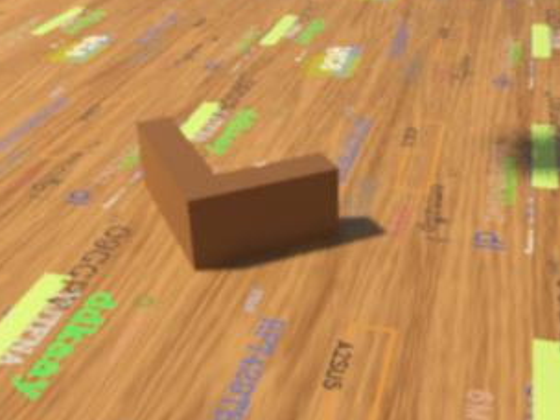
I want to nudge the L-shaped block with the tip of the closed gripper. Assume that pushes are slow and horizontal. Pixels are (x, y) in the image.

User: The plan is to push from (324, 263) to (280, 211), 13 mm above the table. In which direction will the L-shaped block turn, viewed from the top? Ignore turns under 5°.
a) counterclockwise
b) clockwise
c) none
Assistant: a
